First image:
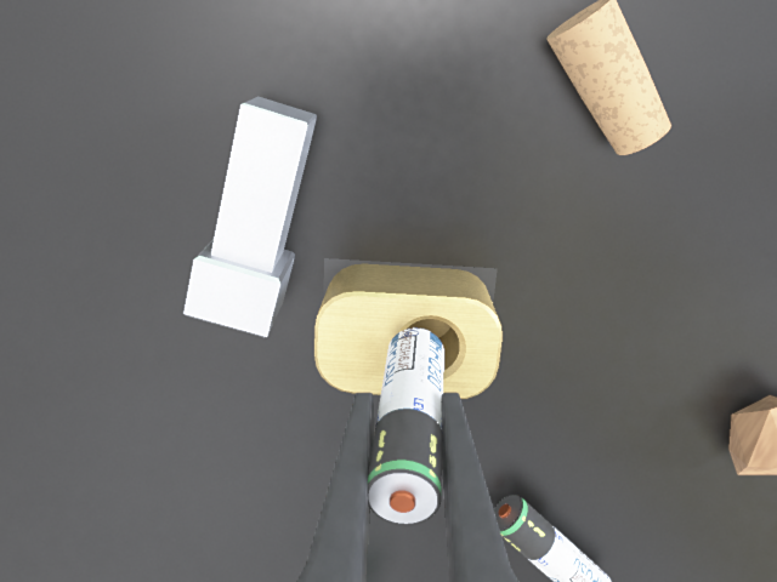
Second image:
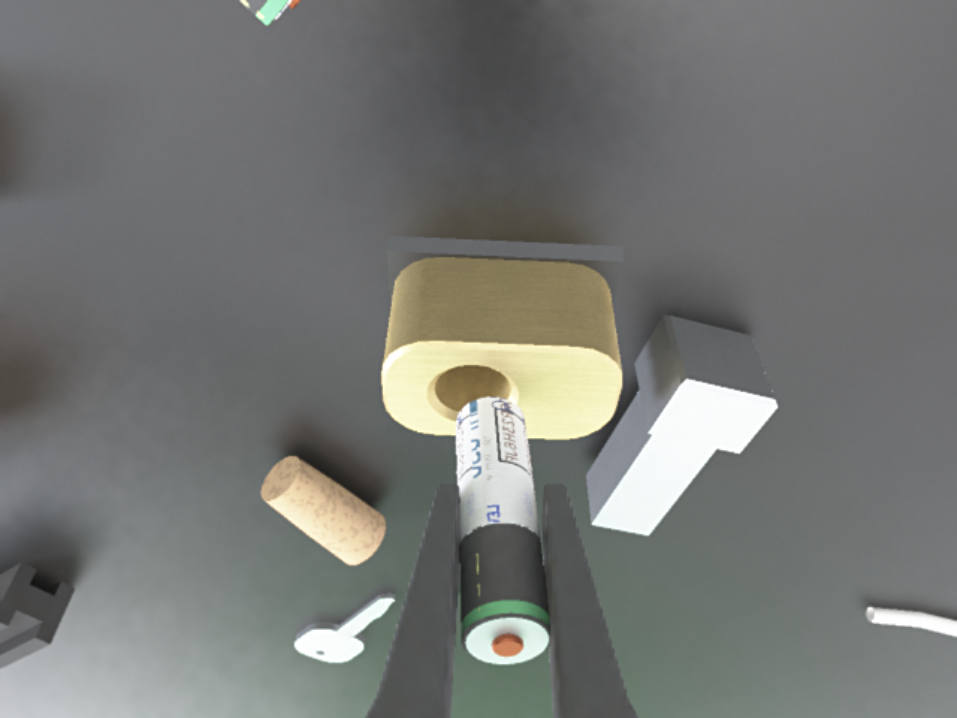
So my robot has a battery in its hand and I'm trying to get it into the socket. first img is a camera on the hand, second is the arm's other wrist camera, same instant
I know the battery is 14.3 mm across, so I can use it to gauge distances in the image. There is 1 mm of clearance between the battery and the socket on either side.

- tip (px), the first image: (415, 351)
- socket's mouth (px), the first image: (429, 349)
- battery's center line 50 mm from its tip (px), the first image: (402, 499)
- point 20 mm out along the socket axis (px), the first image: (432, 384)
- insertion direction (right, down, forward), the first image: [0.03, -0.32, 0.95]
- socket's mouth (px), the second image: (472, 395)
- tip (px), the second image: (490, 421)
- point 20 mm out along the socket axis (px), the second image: (470, 475)
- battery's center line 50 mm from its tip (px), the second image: (507, 641)
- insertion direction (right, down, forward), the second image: [0.02, -0.73, 0.68]
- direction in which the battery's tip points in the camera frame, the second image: [-0.04, -0.62, 0.78]
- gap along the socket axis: 5.4 mm
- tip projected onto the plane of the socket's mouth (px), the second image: (490, 401)
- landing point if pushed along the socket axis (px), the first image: (415, 342)
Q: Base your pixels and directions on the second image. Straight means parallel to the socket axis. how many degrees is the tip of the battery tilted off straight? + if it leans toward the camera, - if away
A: -9°
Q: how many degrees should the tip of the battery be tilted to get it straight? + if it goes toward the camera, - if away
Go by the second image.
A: +9°
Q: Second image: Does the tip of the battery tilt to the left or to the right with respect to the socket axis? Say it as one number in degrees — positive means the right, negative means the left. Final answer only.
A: -3
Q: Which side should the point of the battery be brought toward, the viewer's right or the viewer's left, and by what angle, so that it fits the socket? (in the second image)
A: The viewer's right, 3°
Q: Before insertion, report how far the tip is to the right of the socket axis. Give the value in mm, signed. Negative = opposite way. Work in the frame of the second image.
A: +3.8
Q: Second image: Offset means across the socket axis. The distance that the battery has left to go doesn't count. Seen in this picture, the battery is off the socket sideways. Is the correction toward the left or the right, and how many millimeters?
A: Toward the left, 3.8 mm
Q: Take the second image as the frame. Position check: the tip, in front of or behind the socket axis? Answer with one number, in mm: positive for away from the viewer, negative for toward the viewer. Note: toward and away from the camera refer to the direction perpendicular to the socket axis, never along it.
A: +1.8
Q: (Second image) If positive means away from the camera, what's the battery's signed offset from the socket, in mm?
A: +1.8 mm
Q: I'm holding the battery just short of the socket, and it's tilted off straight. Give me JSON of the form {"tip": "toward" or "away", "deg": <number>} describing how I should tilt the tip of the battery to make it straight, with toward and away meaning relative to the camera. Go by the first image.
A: {"tip": "away", "deg": 9}
